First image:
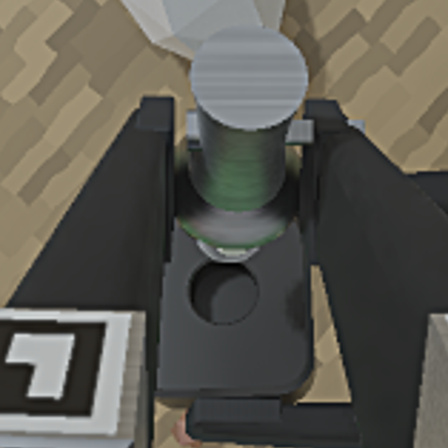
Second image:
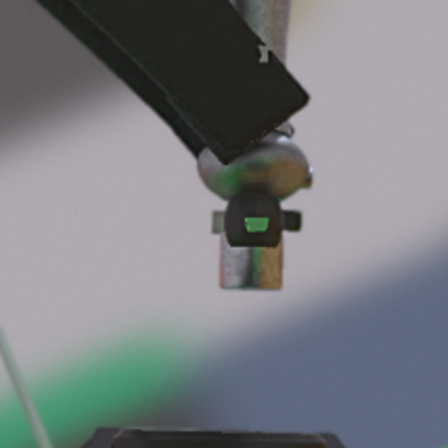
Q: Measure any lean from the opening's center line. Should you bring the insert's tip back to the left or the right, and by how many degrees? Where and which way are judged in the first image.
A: The right, 7°
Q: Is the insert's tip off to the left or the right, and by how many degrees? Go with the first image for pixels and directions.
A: The left, 7°
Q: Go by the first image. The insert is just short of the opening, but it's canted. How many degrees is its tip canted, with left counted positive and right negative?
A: +7°
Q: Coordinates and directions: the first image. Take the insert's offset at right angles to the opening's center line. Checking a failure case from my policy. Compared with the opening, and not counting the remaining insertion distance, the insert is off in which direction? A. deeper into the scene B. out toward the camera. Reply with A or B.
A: A
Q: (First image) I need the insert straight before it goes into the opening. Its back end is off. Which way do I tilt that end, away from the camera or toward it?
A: Away from the camera.
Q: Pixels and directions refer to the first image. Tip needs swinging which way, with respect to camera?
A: Toward the camera.
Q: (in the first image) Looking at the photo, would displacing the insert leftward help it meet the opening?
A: Yes
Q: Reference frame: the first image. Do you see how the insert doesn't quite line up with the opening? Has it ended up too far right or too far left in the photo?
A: It's ended up too far right.
